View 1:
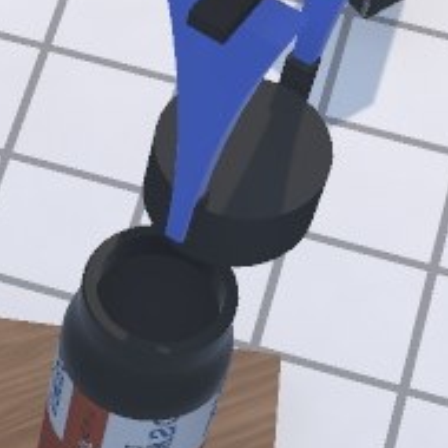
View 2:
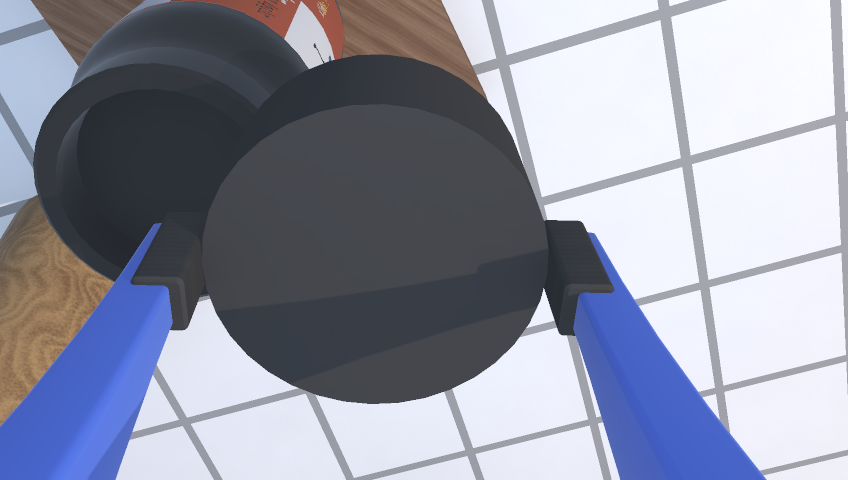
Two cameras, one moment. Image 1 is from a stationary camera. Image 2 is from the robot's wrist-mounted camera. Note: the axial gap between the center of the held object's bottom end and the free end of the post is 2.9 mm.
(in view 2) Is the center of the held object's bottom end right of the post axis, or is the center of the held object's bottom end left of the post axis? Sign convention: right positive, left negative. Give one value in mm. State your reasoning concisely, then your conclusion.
Leading end at x=378, y=197, post at x=166, y=191
Gap along the axis ≈ 2.9 mm
Pushed straight on, it lands at x=378, y=190
Its miss has a component of 203.4 px right
Scale that way ≈ 5.85 px/mm
Offset = 203.4 / 5.85 = 34.8 mm
Answer: 34.8
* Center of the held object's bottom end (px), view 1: x=228, y=195
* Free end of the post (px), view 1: x=160, y=287
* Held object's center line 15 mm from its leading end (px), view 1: x=237, y=165
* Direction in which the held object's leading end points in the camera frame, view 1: [0.02, 0.46, 0.89]
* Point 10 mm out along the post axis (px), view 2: x=151, y=217
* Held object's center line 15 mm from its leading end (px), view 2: x=377, y=239
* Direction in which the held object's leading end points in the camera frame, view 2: [-0.04, -0.48, 0.88]
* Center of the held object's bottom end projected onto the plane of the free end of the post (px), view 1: x=226, y=201
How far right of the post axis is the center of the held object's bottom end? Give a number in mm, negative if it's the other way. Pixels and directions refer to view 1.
11.6
